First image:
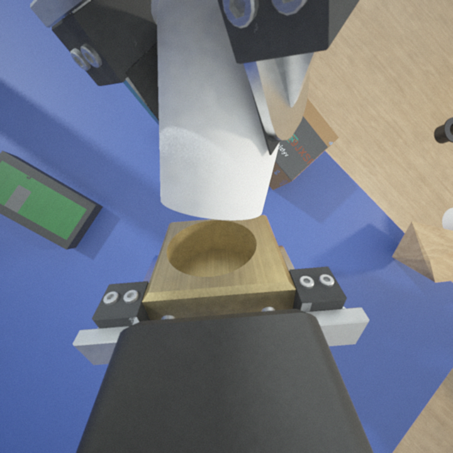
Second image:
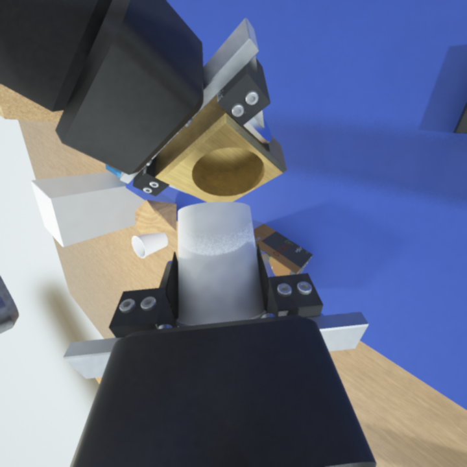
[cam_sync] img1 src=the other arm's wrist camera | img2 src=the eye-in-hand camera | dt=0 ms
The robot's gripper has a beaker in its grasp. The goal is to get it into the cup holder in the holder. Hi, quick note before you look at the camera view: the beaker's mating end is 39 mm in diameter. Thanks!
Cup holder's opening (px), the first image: (211, 243)
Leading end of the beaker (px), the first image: (212, 203)
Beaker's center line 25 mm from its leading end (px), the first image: (220, 135)
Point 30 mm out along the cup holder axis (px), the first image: (204, 188)
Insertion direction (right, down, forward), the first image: [0.07, 0.83, 0.55]
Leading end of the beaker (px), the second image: (214, 211)
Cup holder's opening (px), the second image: (228, 175)
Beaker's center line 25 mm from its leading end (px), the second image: (217, 256)
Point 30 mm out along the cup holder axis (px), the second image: (233, 217)
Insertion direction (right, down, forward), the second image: [-0.10, -0.91, 0.41]
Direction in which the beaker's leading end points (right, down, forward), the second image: [-0.08, -0.99, 0.11]
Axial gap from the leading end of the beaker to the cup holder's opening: 28.3 mm
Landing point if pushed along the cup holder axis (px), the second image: (211, 170)
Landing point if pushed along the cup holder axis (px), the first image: (218, 257)
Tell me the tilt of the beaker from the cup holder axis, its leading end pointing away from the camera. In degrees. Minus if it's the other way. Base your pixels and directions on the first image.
-12
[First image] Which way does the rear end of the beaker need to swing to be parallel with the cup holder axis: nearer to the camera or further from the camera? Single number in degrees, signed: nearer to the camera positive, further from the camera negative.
+12
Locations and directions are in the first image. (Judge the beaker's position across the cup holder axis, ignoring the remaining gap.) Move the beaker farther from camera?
Yes
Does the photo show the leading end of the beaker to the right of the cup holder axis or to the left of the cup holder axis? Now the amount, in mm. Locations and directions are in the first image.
2.6 mm right
